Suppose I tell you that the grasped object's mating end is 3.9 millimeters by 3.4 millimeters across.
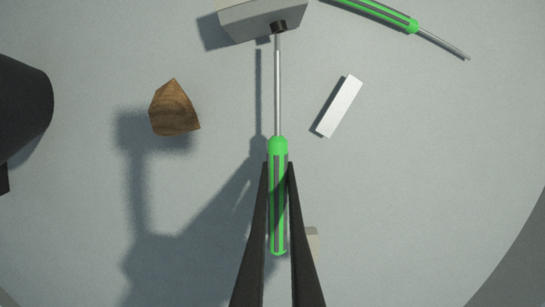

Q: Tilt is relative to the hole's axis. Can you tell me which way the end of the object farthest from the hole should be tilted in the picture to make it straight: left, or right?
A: Right
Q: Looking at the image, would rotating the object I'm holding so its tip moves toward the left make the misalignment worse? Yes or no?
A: No
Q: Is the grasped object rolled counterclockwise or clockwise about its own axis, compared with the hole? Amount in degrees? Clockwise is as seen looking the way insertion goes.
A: Unclear from this view: somewhere between 31 deg clockwise and 35 deg counterclockwise. A closer look or another angle would help.
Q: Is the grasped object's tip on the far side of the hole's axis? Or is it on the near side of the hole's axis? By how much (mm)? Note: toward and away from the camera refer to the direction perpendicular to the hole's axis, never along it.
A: Unclear from this view: somewhere between 15.0 mm to the near side and 3.0 mm to the near side. I'd look again from closer, or from another side.
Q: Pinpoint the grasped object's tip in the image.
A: (277, 34)
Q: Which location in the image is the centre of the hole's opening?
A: (280, 31)
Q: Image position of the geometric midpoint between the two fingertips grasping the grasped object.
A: (277, 168)
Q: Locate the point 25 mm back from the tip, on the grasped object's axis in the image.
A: (277, 77)
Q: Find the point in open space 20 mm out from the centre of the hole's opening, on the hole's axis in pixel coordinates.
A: (289, 63)
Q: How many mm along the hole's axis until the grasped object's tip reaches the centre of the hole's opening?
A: 2.2 mm
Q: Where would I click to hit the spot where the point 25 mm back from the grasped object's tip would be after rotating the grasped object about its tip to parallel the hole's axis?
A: (288, 76)
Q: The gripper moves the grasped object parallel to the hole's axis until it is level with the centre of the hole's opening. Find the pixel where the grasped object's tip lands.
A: (276, 30)
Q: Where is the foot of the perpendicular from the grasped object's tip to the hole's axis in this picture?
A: (281, 35)
